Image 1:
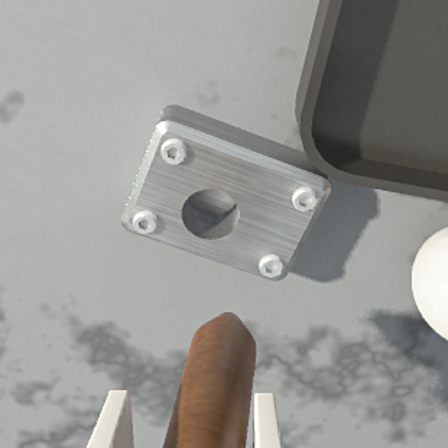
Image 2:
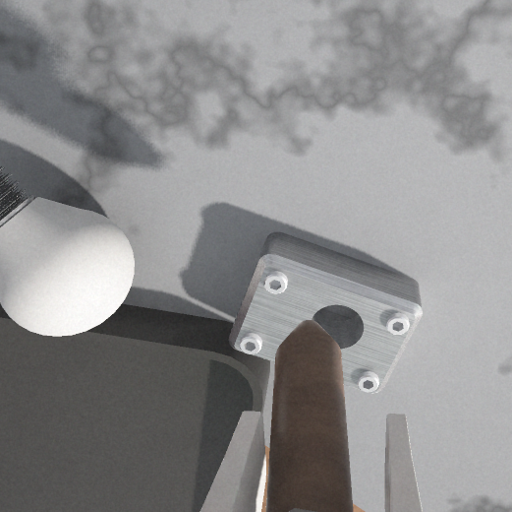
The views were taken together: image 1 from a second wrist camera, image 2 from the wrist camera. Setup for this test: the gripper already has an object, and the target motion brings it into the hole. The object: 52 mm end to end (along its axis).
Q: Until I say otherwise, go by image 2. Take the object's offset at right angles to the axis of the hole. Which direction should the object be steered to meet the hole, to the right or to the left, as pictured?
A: It should be steered to the right.

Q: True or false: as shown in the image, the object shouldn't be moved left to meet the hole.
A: True

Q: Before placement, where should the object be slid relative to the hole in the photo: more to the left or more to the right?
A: It should be slid more to the right.

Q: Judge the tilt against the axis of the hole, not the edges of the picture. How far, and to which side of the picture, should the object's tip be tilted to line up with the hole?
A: 6° to the right

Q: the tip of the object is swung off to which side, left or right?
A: left

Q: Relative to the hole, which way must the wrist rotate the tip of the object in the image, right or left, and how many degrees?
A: Right, 6 degrees

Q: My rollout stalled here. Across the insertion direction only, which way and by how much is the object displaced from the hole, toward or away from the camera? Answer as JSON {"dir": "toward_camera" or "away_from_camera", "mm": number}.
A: {"dir": "toward_camera", "mm": 13.8}

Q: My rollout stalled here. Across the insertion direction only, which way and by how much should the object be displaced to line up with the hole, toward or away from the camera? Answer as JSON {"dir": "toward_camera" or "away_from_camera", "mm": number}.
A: {"dir": "away_from_camera", "mm": 13.8}

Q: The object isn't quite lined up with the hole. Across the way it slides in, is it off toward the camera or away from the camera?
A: toward

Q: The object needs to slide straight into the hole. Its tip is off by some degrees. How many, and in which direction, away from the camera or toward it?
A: 2 degrees, toward the camera.
